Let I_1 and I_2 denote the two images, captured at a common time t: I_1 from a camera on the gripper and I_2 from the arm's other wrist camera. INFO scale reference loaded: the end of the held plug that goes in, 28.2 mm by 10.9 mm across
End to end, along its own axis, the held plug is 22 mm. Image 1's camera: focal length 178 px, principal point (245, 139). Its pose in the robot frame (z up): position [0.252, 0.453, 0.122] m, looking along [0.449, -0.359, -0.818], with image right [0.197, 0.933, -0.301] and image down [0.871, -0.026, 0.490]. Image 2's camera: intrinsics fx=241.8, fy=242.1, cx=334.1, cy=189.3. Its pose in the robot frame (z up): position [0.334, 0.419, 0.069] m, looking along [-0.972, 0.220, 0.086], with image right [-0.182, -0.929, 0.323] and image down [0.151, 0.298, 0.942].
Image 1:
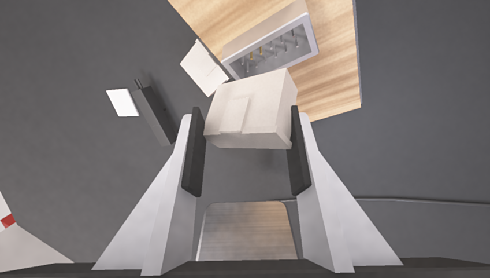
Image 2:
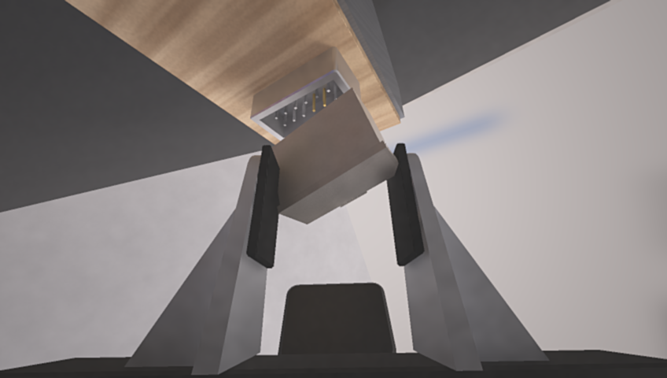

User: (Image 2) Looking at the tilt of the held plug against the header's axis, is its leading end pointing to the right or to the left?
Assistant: left
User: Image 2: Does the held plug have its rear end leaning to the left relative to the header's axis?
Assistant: no
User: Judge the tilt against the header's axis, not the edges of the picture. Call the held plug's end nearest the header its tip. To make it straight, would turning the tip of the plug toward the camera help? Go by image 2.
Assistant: Yes
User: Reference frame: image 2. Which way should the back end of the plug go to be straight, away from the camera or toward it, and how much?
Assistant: Away from the camera, 9.4 degrees.
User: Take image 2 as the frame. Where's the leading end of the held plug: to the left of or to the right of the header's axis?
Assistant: right
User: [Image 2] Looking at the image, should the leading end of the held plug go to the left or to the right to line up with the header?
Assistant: left
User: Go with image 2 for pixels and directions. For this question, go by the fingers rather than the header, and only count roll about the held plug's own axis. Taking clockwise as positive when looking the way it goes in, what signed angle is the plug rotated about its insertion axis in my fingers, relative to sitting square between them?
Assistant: -32.7°
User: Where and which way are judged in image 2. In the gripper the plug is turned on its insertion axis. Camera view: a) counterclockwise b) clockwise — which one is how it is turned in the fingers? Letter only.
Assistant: a
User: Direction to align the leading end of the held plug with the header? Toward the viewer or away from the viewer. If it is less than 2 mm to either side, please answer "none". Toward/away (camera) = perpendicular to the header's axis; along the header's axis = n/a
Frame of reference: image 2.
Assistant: away
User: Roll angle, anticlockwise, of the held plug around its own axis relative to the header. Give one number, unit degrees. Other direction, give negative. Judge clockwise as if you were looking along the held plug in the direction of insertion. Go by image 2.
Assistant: 0.2
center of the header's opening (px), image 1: (268, 58)
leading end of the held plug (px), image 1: (255, 86)
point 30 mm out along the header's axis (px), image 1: (274, 125)
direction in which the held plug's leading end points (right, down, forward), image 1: [0.23, -0.91, 0.34]
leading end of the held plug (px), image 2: (319, 130)
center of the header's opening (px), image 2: (304, 113)
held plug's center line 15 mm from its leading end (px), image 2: (333, 169)
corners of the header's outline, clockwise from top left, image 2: (259, 119), (333, 79), (353, 105), (283, 138)
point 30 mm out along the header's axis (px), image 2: (302, 199)
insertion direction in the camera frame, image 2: [-0.03, -0.90, 0.43]
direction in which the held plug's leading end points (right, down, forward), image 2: [-0.26, -0.81, 0.53]
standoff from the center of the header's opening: 1.04 cm
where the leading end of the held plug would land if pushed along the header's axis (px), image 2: (319, 102)
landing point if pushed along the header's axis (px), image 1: (255, 67)
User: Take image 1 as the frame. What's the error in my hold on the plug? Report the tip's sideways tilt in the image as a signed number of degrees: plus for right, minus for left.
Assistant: 13.9°
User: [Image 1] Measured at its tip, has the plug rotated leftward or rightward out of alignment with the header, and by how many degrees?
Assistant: Rightward, 13.9°
